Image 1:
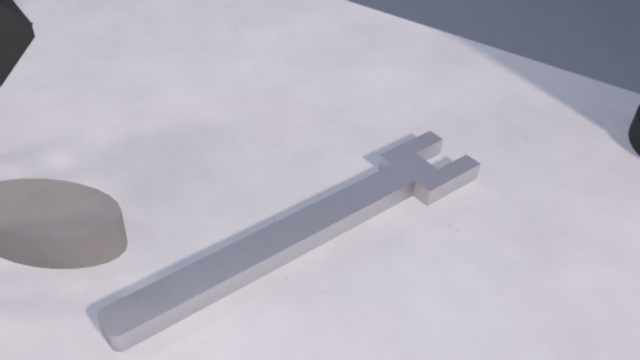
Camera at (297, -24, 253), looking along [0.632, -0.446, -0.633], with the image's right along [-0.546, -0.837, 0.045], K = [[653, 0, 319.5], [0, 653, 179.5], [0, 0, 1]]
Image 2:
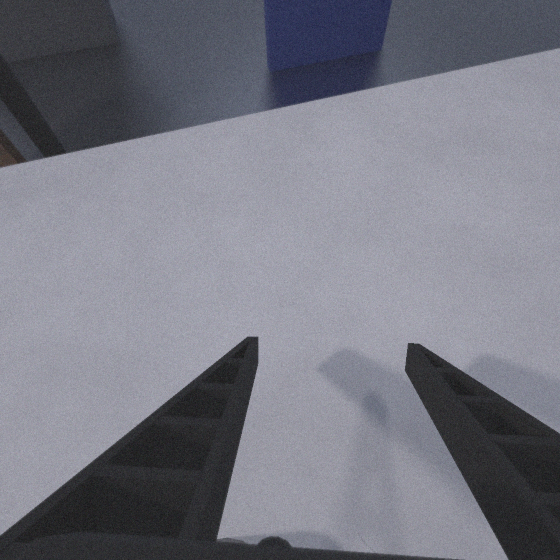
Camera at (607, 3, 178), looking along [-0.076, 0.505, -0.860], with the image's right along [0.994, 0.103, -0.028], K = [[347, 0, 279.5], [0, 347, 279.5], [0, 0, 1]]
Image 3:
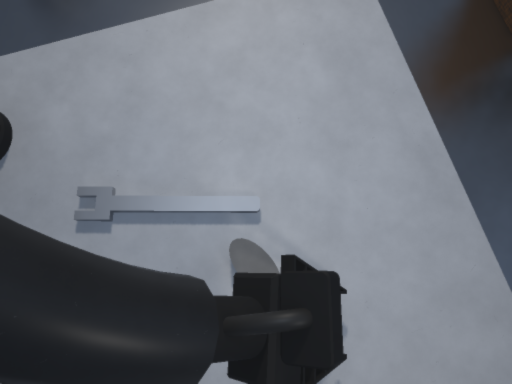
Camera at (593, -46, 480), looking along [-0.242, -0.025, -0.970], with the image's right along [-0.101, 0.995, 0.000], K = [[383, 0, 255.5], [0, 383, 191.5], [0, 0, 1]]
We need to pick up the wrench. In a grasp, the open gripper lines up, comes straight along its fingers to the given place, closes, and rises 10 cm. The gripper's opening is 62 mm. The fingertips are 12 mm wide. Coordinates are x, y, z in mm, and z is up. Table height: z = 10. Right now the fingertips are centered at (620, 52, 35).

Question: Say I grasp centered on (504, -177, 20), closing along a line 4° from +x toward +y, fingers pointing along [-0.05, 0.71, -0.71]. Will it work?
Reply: Yes.
